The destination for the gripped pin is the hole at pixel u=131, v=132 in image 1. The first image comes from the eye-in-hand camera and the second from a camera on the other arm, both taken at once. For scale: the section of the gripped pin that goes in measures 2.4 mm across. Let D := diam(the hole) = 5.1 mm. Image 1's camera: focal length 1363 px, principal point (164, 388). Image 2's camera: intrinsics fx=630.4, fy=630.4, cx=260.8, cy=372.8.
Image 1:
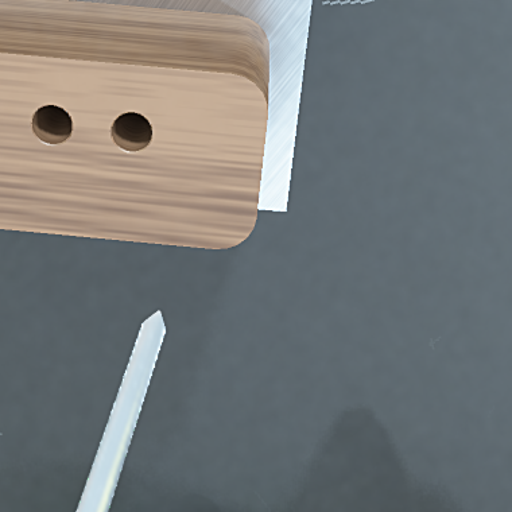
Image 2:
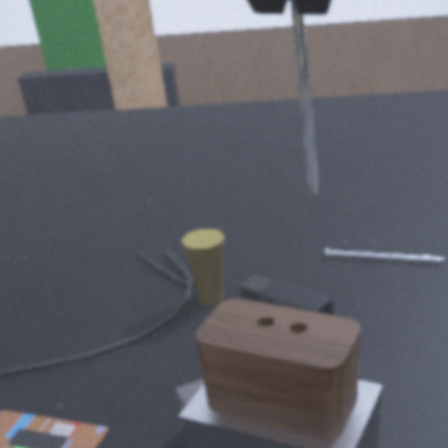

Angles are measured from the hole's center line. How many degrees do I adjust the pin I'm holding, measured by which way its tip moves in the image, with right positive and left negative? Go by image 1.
-4°
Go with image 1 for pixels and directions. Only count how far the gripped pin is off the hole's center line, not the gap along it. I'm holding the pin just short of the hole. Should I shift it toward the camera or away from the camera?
I should shift it toward the camera.
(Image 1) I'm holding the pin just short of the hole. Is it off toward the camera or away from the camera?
It's off away from the camera.
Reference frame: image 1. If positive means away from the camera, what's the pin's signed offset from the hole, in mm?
+2.4 mm
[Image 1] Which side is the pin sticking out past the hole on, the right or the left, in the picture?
right
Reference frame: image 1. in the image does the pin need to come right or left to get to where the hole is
left
